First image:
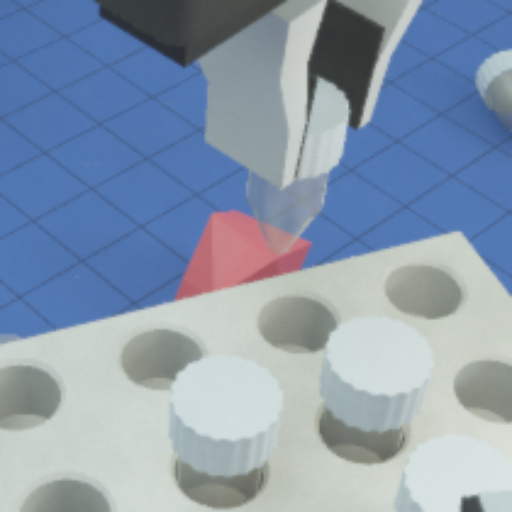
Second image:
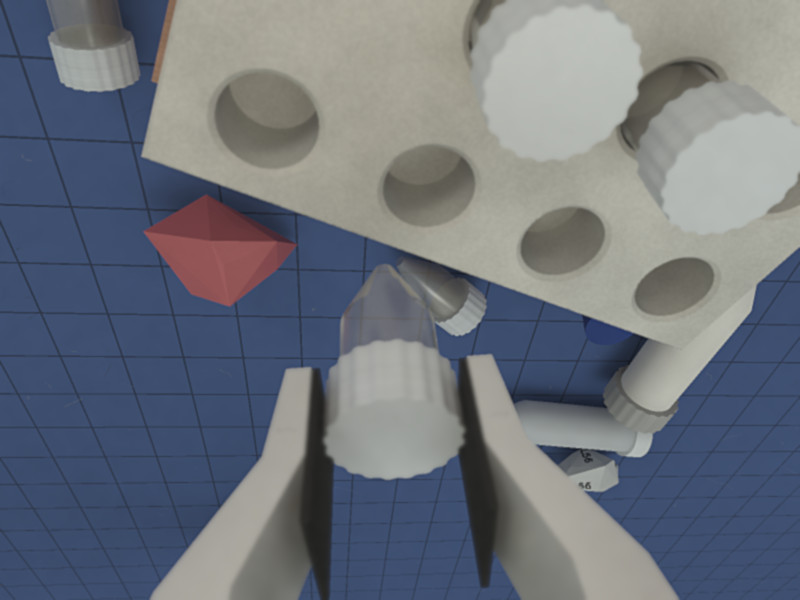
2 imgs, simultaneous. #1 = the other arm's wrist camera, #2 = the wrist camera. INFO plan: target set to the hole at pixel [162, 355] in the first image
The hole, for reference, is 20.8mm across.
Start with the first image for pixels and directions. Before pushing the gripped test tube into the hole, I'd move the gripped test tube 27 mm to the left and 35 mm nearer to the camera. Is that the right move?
Yes. It's already straight, so go ahead.
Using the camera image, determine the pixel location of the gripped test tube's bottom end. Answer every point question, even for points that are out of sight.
[278, 248]
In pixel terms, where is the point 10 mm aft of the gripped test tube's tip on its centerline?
[282, 219]
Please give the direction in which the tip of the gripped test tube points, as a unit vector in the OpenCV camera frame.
[-0.05, 0.66, 0.75]
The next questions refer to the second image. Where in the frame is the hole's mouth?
[563, 245]
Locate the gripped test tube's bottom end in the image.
[384, 272]
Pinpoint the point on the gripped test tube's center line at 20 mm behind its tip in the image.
[388, 334]
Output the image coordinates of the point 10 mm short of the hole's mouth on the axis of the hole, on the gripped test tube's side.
[575, 271]
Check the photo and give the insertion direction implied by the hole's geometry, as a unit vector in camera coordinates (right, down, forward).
[-0.06, -0.67, 0.74]
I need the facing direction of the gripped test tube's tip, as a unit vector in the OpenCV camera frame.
[-0.06, -0.67, 0.74]
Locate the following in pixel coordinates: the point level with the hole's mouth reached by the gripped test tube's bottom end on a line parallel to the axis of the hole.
[382, 251]
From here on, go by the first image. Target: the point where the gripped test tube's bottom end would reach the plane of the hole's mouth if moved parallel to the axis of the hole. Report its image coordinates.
[275, 269]
